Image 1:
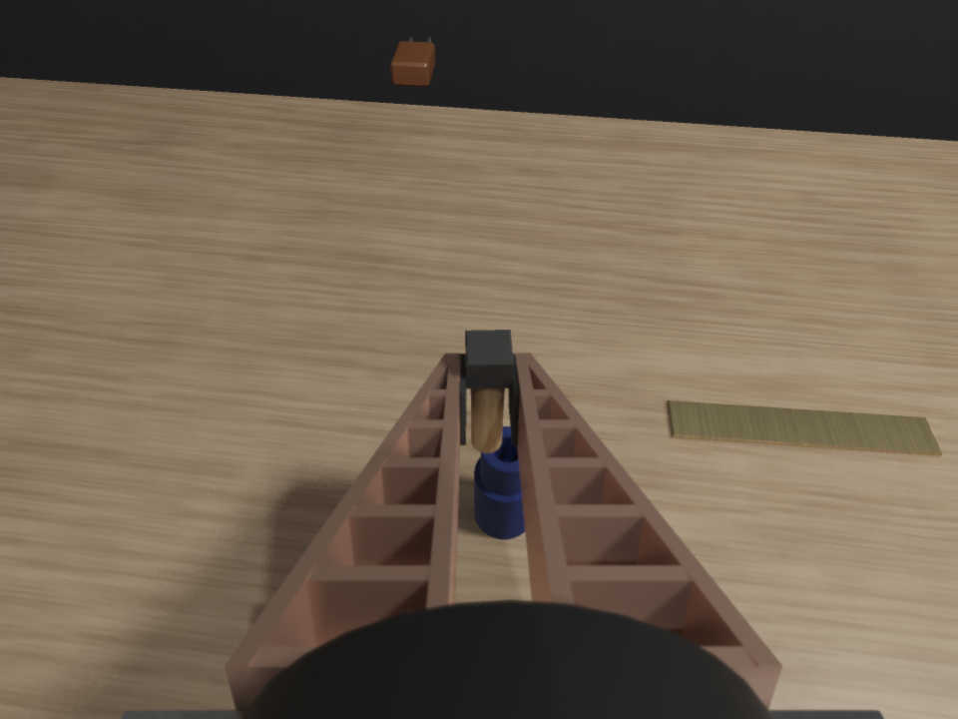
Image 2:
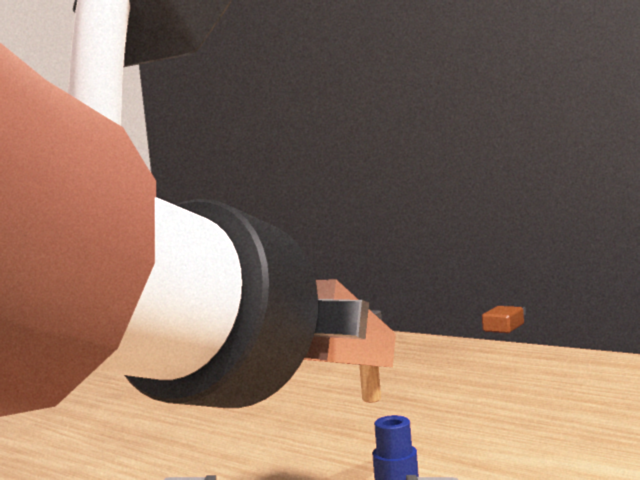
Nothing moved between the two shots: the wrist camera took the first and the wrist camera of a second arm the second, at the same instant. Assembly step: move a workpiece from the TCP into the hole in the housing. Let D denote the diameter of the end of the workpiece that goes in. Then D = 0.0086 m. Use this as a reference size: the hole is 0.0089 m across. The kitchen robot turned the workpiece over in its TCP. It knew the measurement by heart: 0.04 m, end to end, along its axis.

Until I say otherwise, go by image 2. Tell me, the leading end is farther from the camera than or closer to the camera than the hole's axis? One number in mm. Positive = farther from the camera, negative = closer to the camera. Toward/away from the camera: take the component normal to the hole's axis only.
-1.4
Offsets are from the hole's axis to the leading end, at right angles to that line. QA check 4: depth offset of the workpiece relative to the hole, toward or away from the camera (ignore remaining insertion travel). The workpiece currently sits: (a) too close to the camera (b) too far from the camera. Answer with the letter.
a
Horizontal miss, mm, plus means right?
-8.3 mm
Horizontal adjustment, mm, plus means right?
8.3 mm
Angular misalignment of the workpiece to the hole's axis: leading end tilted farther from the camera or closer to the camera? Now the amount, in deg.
0.0 degrees
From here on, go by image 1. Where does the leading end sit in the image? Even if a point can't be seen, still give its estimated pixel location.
[486, 441]
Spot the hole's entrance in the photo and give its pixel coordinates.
[508, 447]
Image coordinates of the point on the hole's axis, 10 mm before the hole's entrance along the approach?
[509, 428]
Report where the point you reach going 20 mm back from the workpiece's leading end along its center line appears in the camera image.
[487, 397]
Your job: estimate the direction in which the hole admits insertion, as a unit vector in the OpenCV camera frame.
[0.00, 0.65, 0.76]
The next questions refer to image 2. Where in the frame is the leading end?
[371, 400]
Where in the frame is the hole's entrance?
[392, 421]
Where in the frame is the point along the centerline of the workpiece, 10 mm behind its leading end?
[370, 378]
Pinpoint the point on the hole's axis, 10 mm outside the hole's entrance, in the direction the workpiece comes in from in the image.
[390, 399]
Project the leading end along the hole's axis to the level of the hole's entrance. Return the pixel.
[373, 423]
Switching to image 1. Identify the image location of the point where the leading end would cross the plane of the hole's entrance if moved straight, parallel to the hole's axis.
[485, 462]
